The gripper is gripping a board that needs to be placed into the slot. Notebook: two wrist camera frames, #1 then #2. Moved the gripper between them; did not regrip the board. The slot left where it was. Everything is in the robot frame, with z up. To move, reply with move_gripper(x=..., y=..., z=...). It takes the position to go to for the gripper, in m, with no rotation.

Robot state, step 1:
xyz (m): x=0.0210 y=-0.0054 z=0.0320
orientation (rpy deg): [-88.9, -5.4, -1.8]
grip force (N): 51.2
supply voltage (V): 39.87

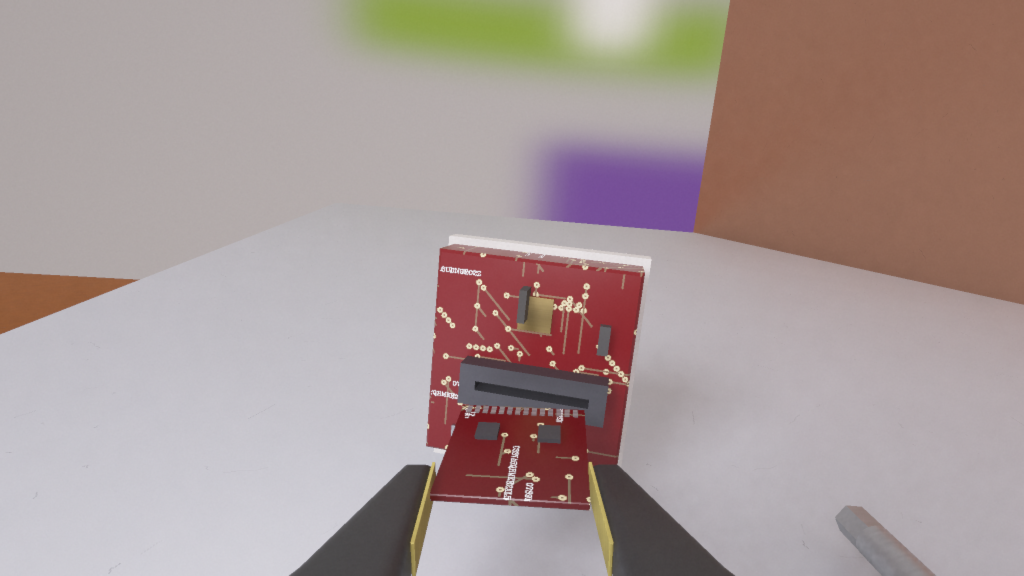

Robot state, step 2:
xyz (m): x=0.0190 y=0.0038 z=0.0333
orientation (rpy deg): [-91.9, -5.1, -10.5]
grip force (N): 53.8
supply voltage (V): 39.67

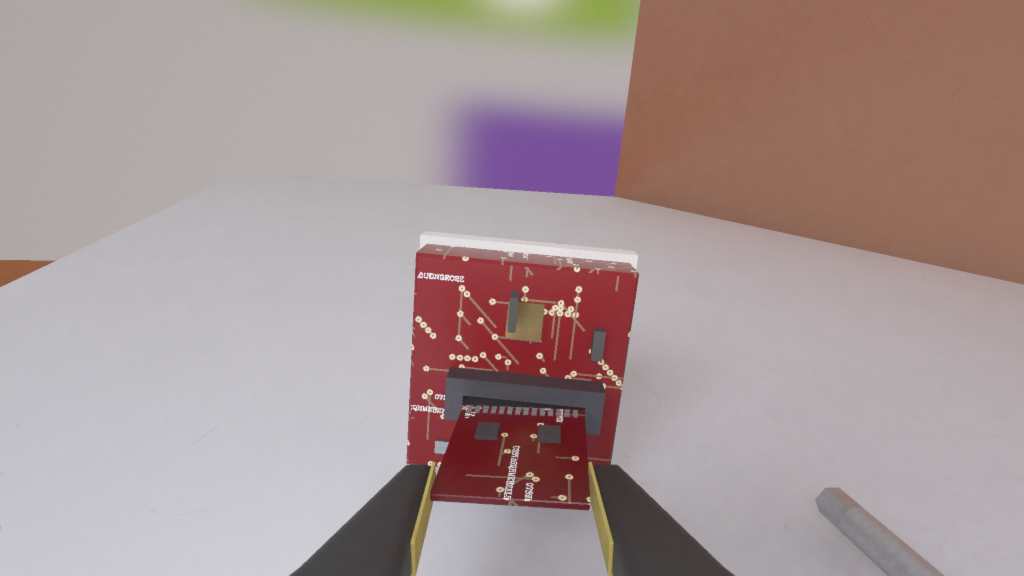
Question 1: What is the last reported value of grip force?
53.8 N

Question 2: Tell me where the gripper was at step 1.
x=0.0210 y=-0.0054 z=0.0320
